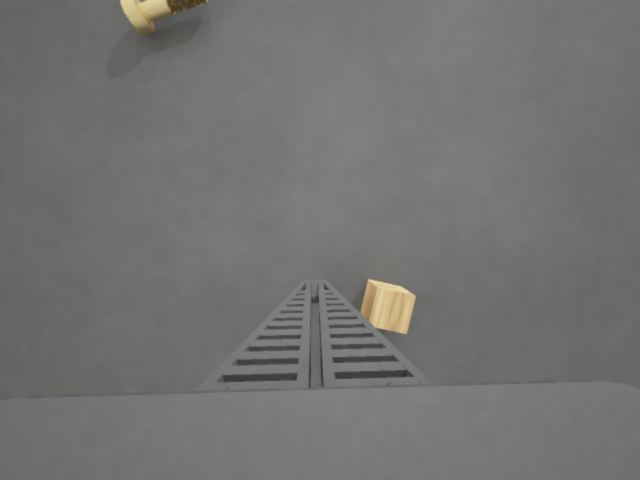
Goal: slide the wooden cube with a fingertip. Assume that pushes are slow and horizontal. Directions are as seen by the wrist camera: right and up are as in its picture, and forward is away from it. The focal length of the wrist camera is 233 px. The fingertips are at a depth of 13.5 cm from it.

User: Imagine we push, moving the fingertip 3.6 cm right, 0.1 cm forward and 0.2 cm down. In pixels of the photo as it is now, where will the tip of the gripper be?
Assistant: [377, 286]

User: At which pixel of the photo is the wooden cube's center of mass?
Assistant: [386, 304]

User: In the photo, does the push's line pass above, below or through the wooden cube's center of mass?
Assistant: Above it

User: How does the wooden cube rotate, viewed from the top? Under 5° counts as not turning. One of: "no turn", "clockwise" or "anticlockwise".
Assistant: clockwise

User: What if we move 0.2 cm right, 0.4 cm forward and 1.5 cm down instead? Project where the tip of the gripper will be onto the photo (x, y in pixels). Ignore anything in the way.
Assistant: [317, 306]

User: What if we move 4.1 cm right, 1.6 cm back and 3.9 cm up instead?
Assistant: [395, 211]

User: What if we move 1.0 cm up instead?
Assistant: [314, 265]
